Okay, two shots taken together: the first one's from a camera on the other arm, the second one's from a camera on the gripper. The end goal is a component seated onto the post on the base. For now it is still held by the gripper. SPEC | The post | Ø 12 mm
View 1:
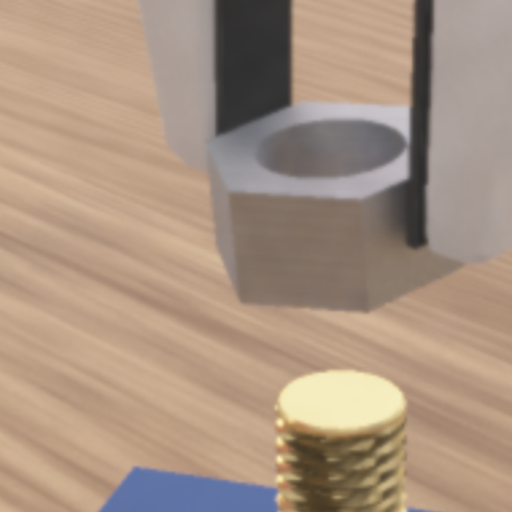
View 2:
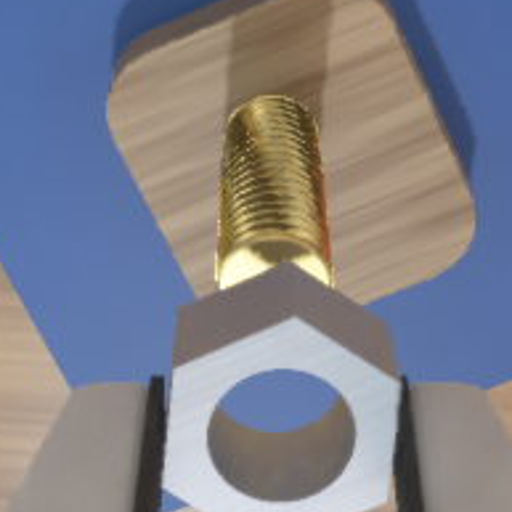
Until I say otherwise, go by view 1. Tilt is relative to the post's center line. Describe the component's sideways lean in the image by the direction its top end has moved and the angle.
Left, 4°
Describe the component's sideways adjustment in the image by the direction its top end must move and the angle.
Right, 4°
